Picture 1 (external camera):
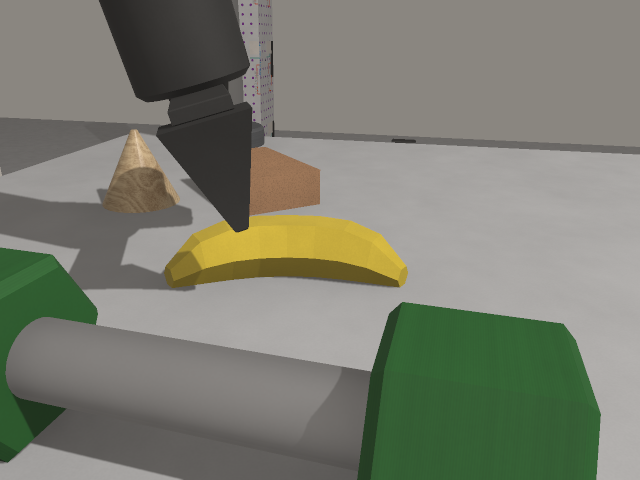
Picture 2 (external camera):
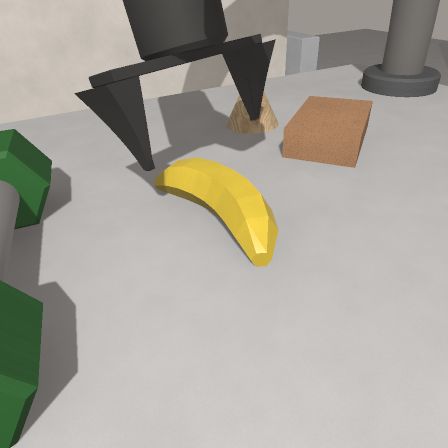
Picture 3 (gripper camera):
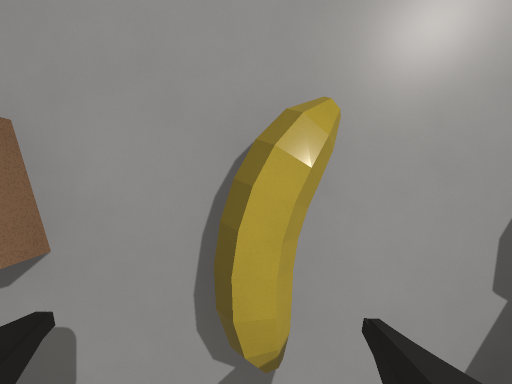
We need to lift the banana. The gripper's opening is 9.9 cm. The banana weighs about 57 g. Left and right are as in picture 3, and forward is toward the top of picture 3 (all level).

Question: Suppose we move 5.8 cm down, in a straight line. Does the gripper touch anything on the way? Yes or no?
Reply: Yes

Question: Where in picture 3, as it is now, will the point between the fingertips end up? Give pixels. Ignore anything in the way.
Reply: [225, 268]

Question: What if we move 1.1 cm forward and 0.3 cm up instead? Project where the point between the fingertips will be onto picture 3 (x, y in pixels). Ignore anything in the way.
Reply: [208, 290]

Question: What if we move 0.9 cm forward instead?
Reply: [210, 294]

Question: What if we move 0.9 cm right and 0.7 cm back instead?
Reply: [239, 342]

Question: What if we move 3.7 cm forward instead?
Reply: [209, 207]

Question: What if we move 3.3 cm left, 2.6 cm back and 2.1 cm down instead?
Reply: [133, 361]

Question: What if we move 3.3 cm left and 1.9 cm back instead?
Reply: [107, 378]
